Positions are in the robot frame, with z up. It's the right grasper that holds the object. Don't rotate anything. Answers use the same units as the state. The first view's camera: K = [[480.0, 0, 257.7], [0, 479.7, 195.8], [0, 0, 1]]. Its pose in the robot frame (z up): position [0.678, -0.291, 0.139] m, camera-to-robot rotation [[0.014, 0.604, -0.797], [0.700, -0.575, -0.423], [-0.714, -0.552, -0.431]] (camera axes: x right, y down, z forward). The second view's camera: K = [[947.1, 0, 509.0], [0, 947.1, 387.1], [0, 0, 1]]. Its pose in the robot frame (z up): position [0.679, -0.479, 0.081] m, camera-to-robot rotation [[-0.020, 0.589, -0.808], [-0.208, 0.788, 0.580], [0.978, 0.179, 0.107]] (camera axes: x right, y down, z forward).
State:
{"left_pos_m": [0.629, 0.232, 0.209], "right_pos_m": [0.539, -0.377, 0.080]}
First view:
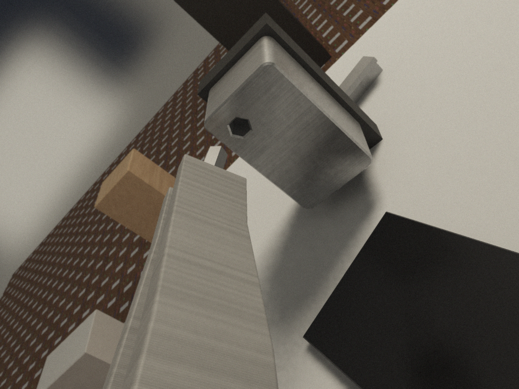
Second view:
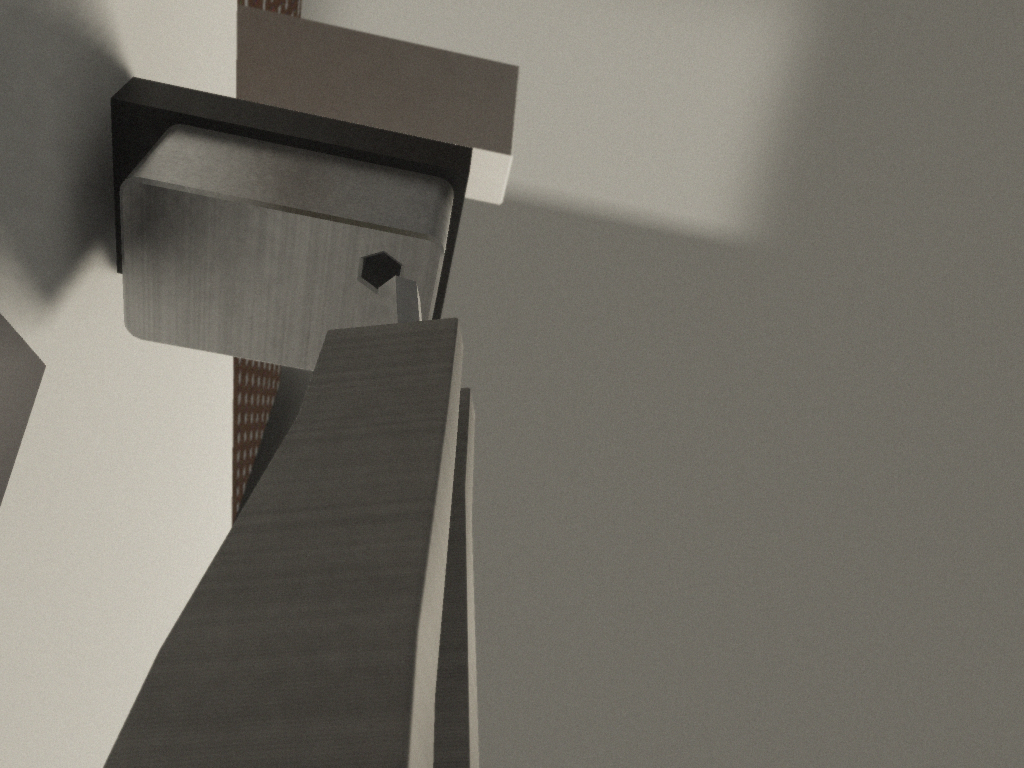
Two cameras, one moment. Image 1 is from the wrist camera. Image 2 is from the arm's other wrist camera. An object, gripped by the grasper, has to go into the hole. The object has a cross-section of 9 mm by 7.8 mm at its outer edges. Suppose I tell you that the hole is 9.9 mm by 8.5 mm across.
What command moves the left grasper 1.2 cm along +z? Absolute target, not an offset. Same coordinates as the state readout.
[0.629, 0.232, 0.221]

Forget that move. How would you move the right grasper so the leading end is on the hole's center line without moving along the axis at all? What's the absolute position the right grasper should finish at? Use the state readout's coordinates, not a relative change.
[0.539, -0.370, 0.075]
